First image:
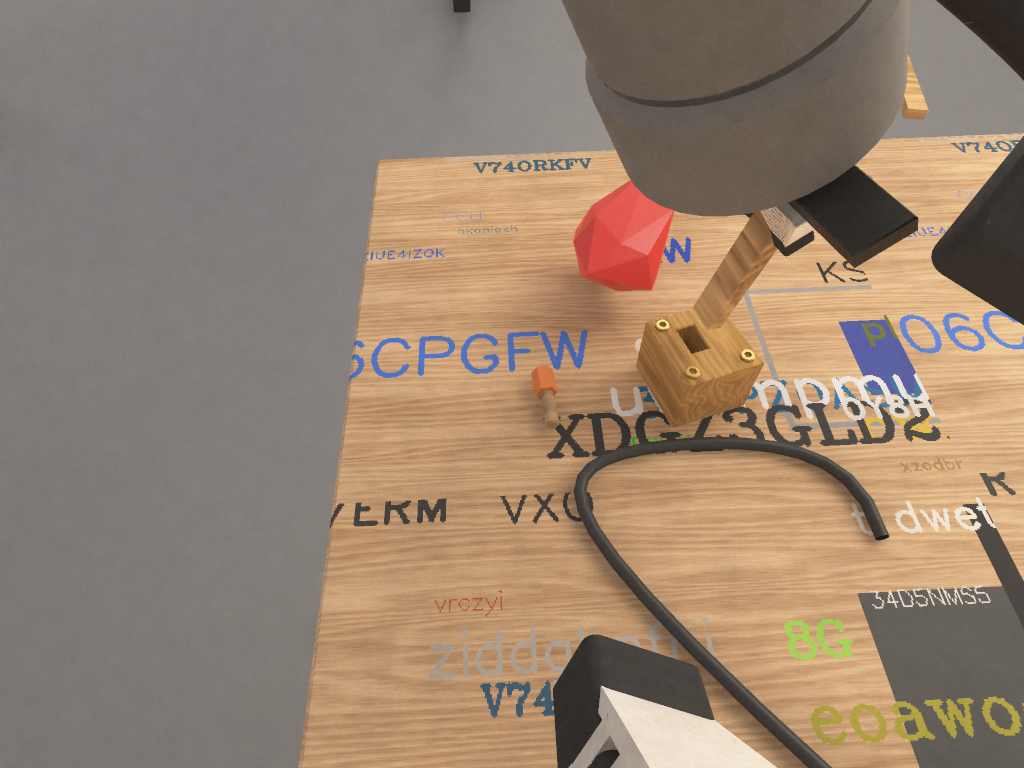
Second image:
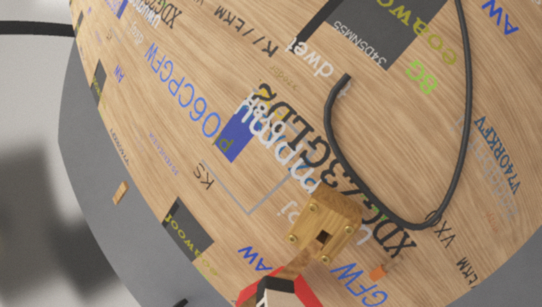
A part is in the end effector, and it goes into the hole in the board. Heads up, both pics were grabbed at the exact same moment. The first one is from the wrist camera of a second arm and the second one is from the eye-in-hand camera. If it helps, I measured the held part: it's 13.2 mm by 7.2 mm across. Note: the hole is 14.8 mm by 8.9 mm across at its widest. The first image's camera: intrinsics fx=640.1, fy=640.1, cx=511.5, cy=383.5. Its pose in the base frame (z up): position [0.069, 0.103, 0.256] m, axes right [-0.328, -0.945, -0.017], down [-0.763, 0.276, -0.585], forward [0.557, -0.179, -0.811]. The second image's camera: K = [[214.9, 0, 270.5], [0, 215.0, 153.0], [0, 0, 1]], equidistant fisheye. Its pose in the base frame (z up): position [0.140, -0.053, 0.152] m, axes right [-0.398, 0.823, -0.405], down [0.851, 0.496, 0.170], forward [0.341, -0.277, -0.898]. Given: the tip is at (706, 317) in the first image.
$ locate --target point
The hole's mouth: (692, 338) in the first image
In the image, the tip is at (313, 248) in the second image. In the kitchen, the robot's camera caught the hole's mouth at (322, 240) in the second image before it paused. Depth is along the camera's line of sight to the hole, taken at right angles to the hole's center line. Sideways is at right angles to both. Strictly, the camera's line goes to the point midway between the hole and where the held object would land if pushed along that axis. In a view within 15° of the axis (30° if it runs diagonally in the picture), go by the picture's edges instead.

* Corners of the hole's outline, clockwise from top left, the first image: (676, 329), (693, 324), (709, 347), (691, 352)
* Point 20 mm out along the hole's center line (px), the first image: (702, 308)
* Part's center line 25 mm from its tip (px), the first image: (733, 278)
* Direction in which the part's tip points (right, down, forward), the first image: [-0.18, 0.55, 0.82]
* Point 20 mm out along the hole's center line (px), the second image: (315, 258)
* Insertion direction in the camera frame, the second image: [0.41, -0.17, 0.90]
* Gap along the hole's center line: 13.5 mm
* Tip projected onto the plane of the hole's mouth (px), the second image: (318, 237)
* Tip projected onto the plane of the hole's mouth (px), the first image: (699, 337)
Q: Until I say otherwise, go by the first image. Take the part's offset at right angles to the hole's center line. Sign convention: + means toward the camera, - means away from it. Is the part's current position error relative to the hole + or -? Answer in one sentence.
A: The error is -.
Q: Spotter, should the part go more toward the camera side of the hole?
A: Yes
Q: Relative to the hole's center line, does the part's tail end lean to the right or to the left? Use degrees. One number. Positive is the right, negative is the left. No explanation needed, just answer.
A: 11
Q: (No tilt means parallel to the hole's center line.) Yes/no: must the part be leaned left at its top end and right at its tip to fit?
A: yes
